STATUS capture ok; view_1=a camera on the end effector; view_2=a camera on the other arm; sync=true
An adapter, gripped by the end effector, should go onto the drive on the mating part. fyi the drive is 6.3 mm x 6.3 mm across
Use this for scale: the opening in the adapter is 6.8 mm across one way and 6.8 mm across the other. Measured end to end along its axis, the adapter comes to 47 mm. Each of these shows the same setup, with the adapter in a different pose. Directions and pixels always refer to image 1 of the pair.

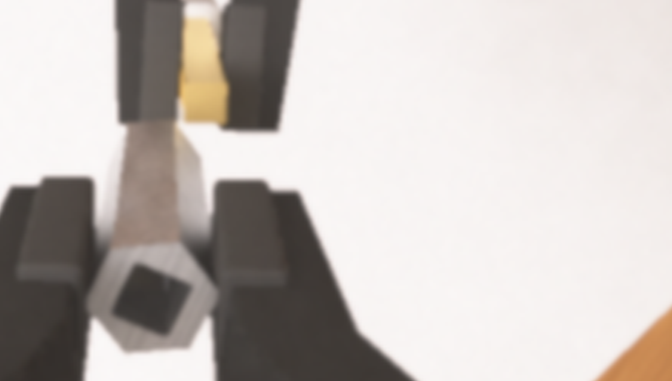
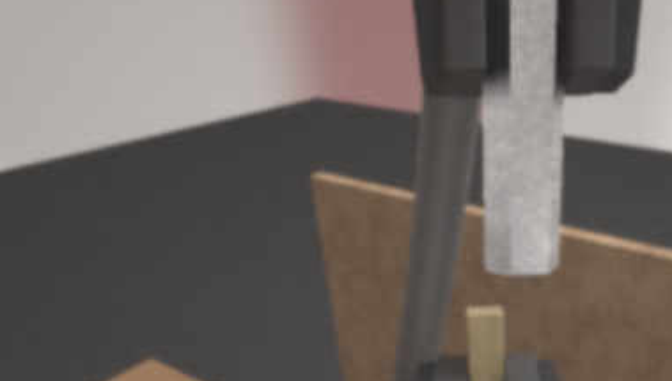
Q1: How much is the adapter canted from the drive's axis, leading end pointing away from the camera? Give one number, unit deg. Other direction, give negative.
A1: 0
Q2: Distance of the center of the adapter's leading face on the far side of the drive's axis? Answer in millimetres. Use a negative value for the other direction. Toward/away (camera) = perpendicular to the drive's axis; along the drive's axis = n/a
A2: 6.4
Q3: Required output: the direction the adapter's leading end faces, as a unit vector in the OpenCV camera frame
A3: [0.05, -0.36, 0.93]

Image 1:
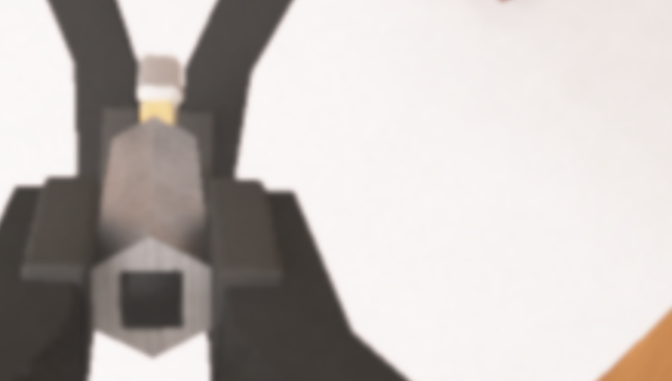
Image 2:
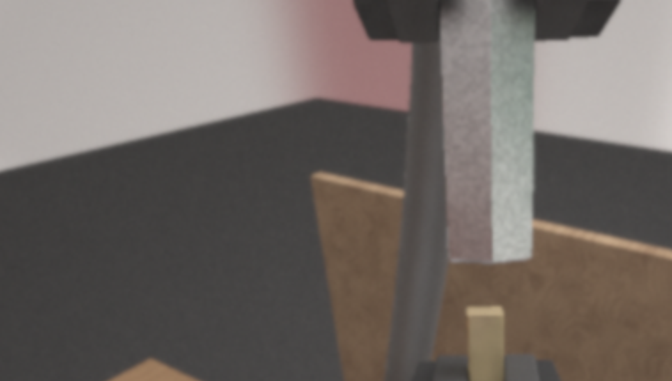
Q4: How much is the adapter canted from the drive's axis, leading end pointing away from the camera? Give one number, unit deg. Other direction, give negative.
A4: 0
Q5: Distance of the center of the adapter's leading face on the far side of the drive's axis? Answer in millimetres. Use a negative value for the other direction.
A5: -11.7
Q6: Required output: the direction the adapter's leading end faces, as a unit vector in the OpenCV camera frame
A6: [0.05, -0.36, 0.93]

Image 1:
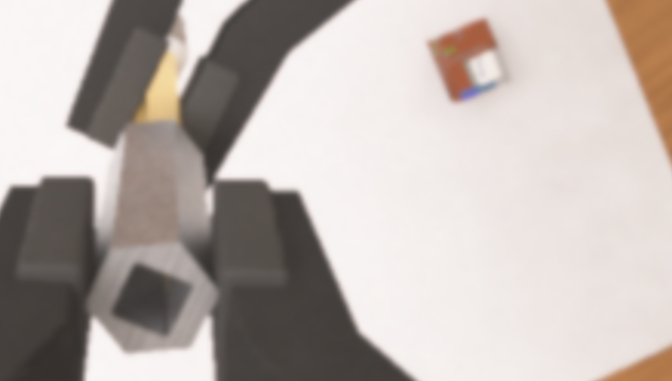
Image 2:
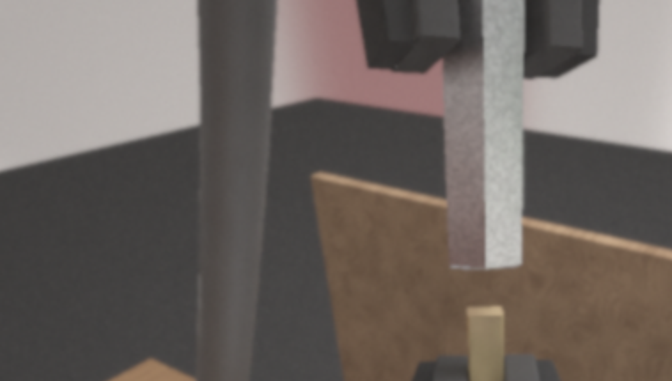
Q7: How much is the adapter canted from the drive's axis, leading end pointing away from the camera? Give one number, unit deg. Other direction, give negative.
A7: 0
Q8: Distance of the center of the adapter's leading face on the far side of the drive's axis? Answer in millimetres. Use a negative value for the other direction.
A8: 0.0
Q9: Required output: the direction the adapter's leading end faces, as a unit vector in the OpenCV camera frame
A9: [0.05, -0.36, 0.93]

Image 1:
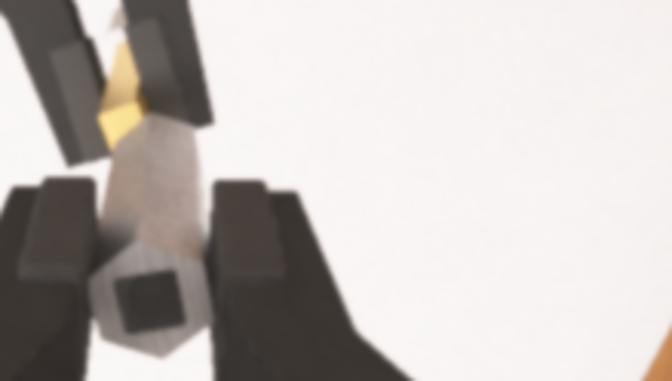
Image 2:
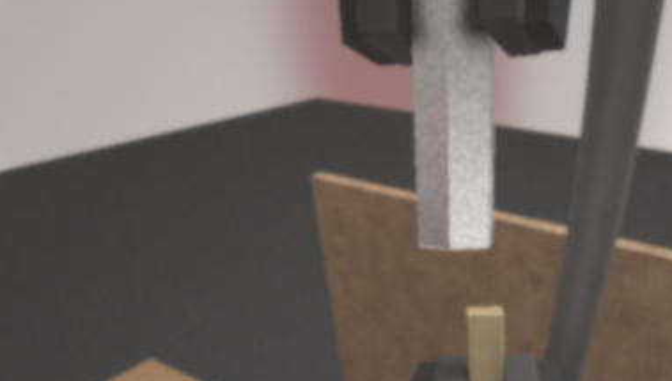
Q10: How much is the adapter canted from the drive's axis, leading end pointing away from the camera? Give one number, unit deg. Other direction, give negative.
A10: -1
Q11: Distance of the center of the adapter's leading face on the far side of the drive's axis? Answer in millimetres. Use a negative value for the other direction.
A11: 0.9
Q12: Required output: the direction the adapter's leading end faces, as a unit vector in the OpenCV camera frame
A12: [0.06, -0.38, 0.92]

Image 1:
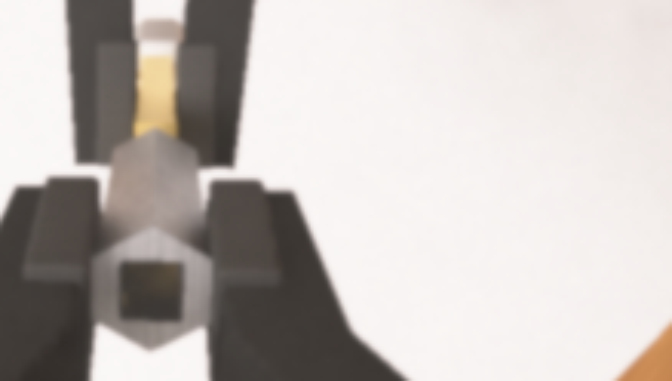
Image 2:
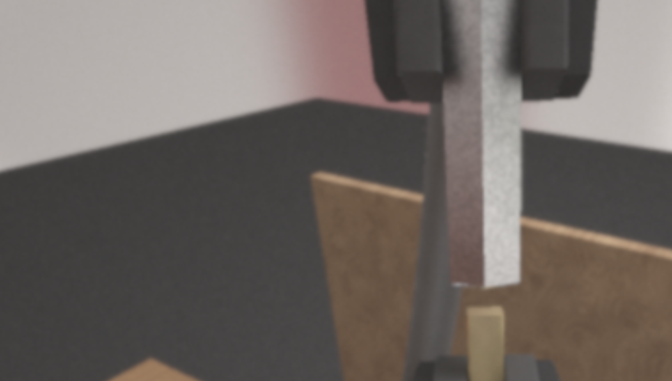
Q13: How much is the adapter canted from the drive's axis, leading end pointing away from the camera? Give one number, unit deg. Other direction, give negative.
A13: 2
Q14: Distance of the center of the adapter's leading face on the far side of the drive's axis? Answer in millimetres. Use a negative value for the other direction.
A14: 3.1
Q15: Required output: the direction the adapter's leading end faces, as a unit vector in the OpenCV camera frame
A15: [0.05, -0.30, 0.95]
